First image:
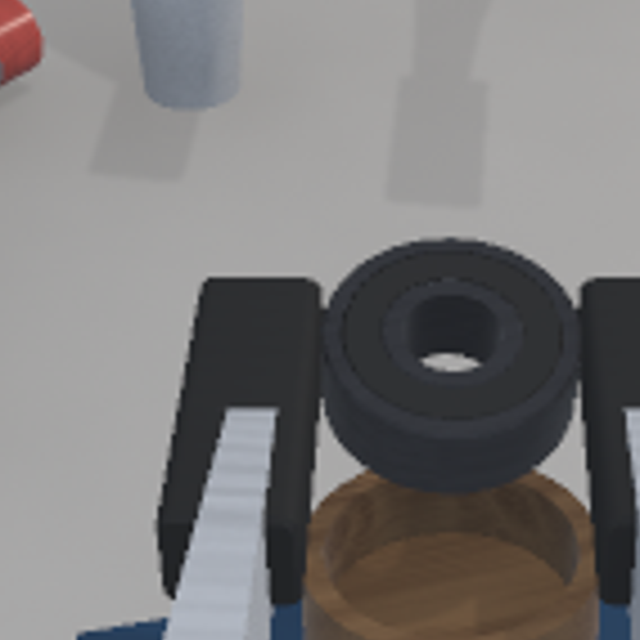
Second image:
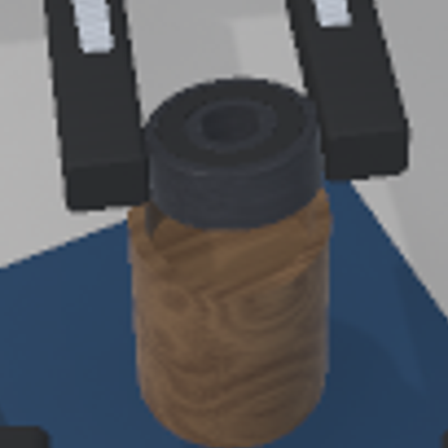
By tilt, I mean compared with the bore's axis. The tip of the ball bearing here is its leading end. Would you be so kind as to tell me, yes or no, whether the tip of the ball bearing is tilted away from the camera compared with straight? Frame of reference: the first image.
Yes
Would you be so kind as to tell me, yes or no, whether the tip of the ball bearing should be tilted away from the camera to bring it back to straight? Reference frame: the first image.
No
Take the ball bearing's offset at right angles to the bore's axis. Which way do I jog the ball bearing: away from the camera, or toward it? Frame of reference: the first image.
toward
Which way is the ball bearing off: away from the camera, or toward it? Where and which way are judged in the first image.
away
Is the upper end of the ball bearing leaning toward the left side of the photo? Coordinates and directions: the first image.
No
